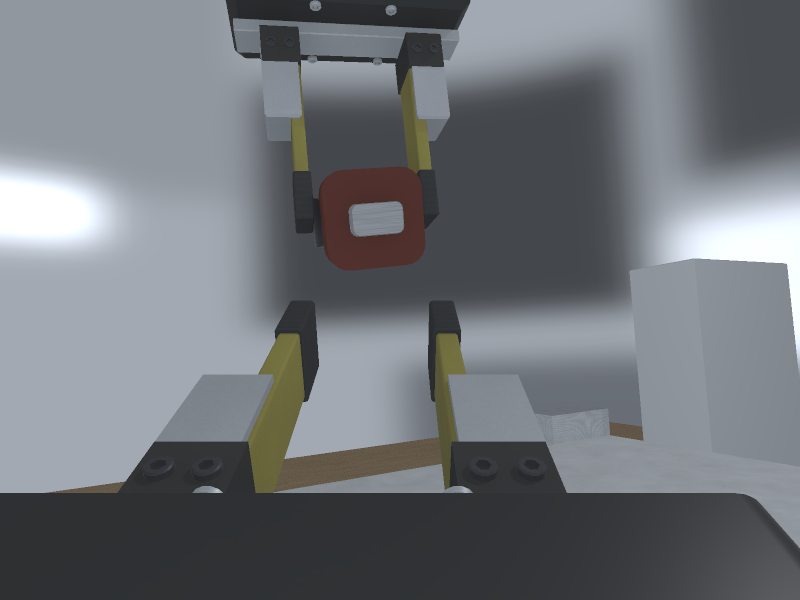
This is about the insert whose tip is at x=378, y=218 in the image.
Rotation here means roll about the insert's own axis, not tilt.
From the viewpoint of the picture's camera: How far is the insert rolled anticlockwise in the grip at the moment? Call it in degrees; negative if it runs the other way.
3
